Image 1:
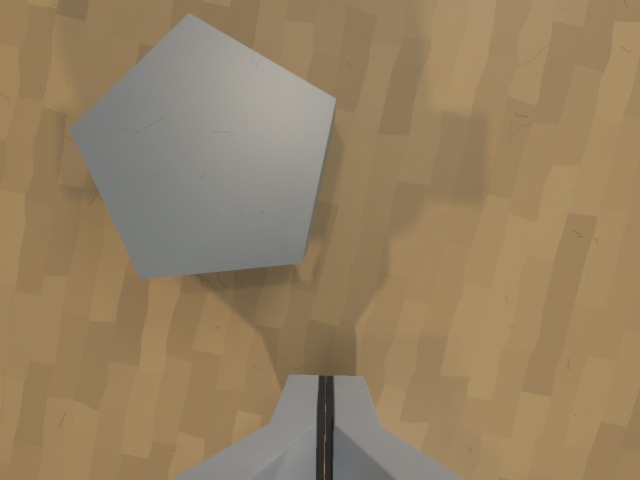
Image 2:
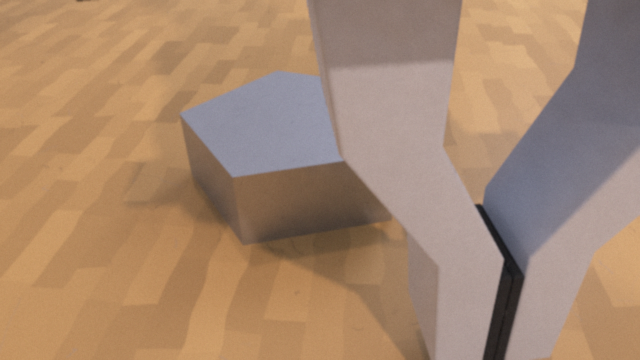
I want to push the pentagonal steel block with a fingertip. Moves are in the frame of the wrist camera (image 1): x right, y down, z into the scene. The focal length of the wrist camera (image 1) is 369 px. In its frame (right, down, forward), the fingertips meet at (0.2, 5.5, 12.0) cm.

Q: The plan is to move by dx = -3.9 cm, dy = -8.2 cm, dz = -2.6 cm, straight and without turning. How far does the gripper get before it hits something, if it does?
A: About 4.2 cm

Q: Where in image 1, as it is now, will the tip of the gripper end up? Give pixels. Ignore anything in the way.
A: (175, 134)
